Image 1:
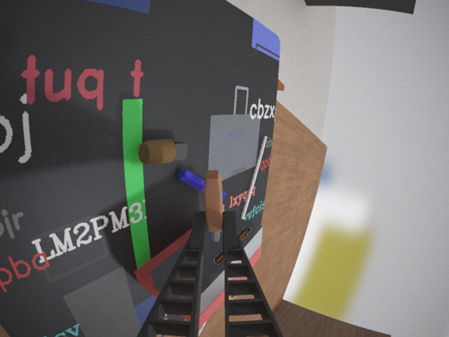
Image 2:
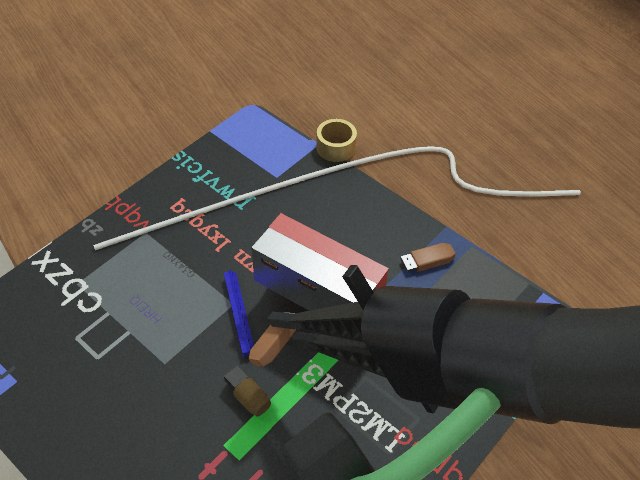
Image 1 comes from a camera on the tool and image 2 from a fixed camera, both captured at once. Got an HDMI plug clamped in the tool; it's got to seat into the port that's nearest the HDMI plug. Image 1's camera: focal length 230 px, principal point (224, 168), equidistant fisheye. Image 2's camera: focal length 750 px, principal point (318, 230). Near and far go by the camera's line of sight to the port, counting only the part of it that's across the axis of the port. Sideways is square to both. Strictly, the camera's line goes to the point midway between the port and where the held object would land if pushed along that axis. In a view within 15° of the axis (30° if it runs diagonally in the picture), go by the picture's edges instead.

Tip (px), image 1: (216, 234)
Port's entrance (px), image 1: (221, 256)
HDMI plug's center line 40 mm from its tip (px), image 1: (212, 180)
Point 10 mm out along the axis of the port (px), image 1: (220, 246)
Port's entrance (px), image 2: (307, 285)
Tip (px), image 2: (293, 314)
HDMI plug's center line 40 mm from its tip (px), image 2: (258, 358)
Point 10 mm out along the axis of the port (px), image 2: (299, 295)
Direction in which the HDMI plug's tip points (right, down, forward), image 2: [0.54, -0.65, 0.53]
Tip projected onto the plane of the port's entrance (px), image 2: (313, 288)
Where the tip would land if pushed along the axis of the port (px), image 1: (217, 261)
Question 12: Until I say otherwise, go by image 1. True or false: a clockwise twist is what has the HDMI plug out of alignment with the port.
False
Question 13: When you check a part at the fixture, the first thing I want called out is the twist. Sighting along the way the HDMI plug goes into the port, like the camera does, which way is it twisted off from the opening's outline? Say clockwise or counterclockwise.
counterclockwise
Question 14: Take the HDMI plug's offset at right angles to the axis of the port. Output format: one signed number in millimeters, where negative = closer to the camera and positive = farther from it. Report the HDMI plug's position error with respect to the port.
-4.8
